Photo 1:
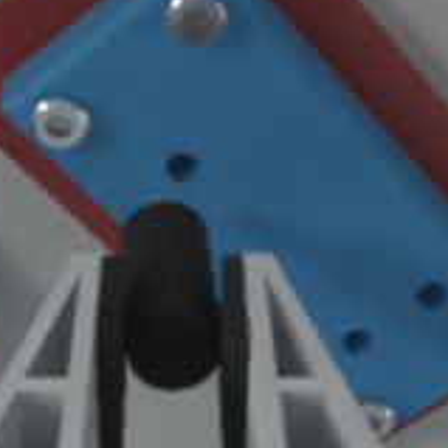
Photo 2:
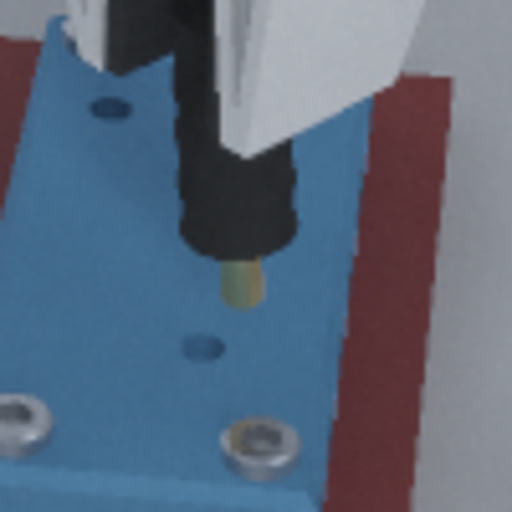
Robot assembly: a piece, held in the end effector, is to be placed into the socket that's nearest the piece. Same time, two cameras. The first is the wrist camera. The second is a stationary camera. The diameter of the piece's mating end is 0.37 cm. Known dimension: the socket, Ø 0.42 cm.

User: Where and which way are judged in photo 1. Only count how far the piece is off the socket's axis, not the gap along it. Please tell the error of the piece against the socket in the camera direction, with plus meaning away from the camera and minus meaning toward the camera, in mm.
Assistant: +2 mm
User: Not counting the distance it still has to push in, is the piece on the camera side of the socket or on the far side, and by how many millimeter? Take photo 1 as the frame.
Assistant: On the far side, 2 mm.
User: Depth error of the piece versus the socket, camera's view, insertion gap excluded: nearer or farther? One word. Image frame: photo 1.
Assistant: farther
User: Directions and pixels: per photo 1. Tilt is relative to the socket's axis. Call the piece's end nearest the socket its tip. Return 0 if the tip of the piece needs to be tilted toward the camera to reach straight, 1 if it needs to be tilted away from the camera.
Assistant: 0
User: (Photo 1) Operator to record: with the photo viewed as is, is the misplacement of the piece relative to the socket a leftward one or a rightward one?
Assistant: Leftward
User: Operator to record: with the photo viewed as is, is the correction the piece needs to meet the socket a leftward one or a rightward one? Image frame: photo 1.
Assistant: Rightward
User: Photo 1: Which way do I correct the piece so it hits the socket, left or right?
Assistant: right
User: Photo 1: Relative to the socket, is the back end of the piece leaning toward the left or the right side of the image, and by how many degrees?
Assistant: Toward the right side, 3 degrees
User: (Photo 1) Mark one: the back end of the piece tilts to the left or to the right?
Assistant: right
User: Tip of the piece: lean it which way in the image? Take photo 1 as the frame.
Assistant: Right
